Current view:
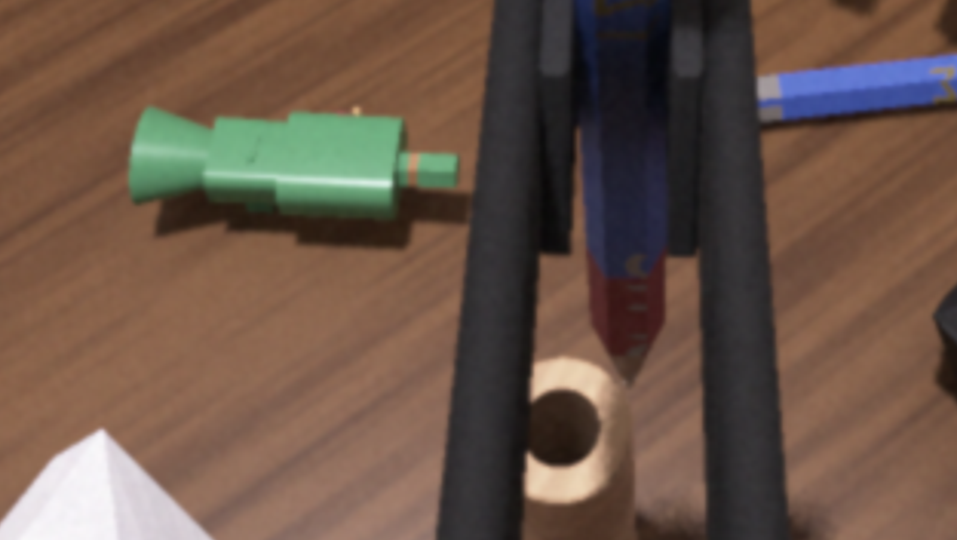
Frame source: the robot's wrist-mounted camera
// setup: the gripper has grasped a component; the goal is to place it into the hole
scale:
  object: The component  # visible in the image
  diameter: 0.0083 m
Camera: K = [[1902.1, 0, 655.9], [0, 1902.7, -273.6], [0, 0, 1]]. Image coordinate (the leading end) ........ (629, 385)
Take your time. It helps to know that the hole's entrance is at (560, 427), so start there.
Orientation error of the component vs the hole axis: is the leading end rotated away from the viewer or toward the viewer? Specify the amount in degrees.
0°

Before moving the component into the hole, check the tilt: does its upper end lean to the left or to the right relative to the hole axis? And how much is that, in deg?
0°

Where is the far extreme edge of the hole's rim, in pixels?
(558, 387)

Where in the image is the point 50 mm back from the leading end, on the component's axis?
(625, 195)

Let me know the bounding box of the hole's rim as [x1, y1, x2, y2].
[520, 388, 600, 468]

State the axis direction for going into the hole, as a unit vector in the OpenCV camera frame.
[0.00, 0.64, 0.77]

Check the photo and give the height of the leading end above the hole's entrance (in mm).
11.1 mm

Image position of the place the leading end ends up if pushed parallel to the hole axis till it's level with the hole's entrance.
(629, 419)
